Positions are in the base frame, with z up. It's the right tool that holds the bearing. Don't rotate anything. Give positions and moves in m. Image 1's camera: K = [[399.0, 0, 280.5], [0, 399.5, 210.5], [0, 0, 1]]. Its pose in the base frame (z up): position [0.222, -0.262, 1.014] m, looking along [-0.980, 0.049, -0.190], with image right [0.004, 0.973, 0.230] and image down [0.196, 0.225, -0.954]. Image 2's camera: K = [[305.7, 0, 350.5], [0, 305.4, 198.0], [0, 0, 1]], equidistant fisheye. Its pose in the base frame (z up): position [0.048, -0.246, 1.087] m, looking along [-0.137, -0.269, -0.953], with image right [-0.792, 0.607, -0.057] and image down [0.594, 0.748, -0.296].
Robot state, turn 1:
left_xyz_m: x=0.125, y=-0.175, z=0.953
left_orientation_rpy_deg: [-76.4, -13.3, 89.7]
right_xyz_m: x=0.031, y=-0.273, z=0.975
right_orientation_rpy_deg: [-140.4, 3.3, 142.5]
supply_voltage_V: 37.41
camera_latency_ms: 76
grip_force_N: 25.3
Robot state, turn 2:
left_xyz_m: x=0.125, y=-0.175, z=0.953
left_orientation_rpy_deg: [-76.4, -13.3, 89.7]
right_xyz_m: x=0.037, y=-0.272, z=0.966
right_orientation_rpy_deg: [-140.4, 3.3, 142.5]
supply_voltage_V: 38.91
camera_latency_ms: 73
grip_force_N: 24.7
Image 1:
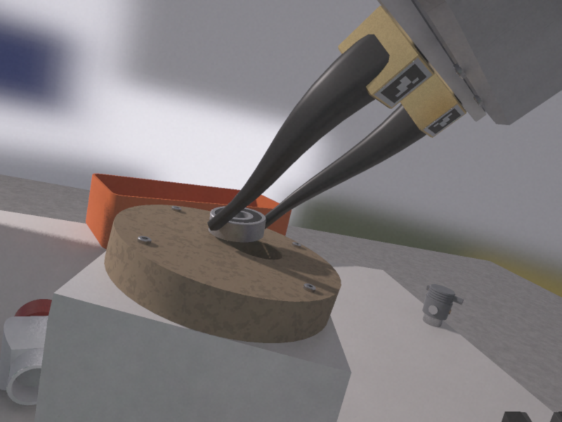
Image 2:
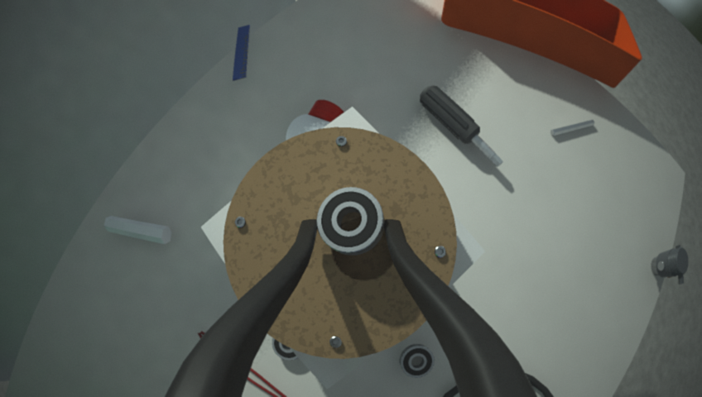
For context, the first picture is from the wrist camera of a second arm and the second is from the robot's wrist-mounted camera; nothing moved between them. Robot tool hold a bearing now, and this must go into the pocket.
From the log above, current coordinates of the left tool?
x=0.125, y=-0.175, z=0.953

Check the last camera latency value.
73 ms

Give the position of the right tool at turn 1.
x=0.031, y=-0.273, z=0.975

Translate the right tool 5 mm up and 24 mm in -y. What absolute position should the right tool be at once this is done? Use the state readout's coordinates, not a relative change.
x=0.037, y=-0.296, z=0.971
